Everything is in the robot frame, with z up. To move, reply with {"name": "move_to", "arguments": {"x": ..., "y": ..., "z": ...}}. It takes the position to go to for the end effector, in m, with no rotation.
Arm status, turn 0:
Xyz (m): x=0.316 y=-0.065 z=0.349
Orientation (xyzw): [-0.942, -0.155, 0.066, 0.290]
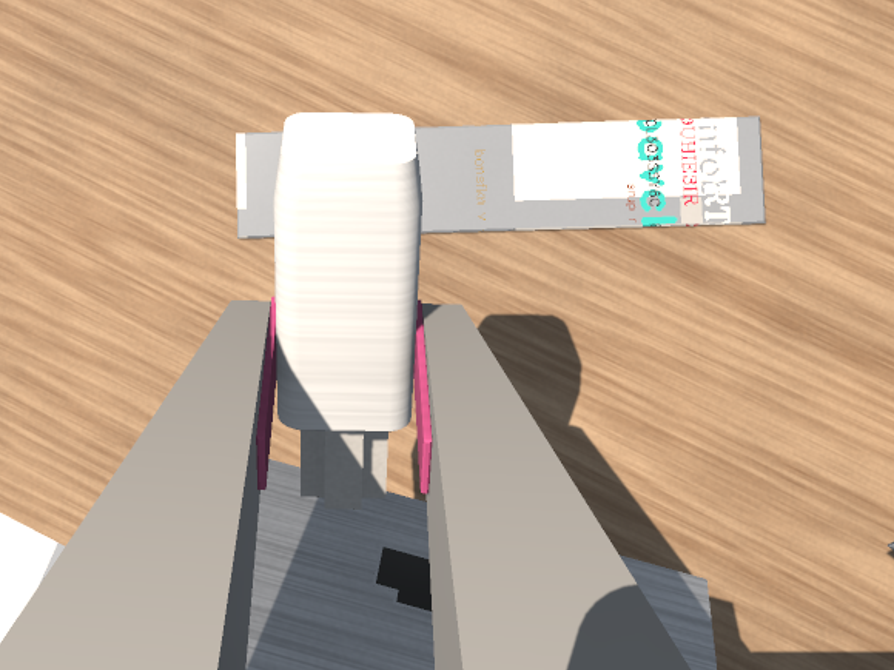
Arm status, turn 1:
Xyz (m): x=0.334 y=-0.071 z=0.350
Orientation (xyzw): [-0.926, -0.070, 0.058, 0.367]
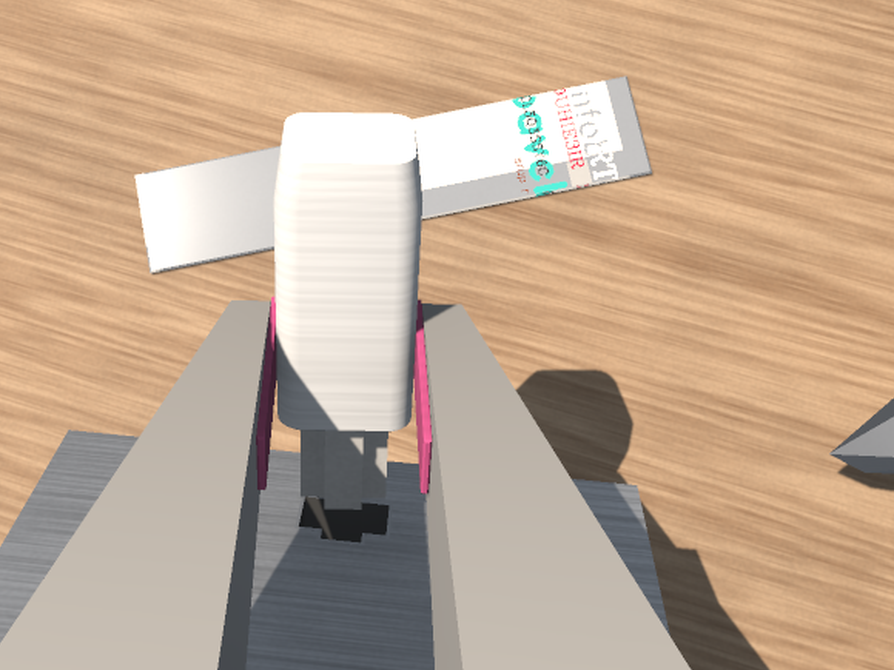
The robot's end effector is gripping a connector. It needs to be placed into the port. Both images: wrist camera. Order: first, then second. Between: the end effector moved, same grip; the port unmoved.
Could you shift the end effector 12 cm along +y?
{"name": "move_to", "arguments": {"x": 0.334, "y": 0.049, "z": 0.350}}
